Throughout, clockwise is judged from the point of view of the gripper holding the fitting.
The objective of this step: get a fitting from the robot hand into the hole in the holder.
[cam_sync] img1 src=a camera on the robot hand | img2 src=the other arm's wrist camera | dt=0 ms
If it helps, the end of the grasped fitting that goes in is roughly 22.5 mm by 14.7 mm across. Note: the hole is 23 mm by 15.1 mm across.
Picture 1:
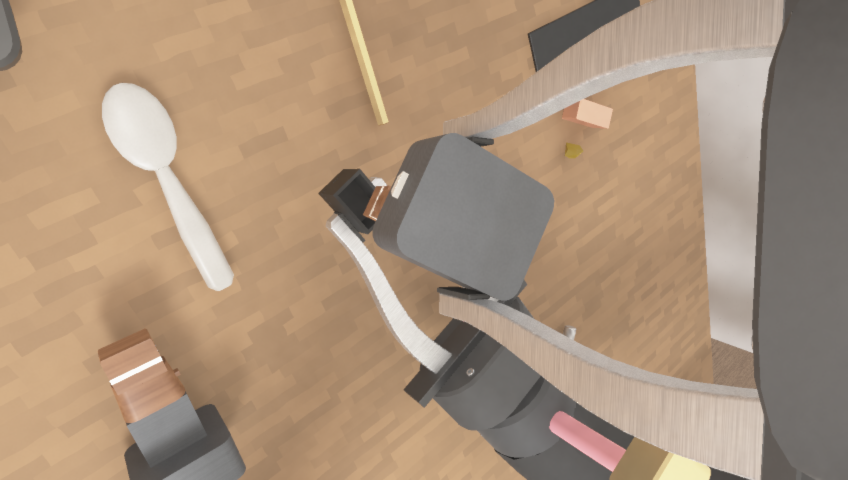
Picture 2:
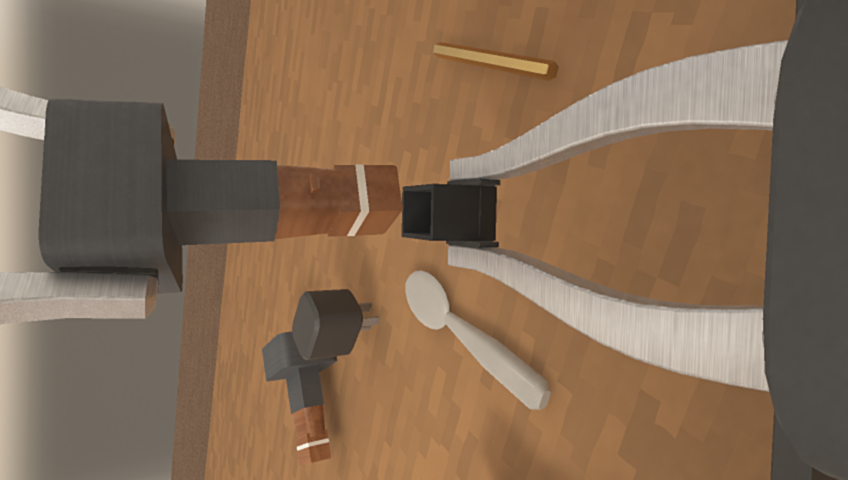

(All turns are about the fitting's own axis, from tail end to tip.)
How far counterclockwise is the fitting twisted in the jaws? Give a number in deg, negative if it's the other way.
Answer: -24
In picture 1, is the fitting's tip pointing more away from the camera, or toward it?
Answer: Away
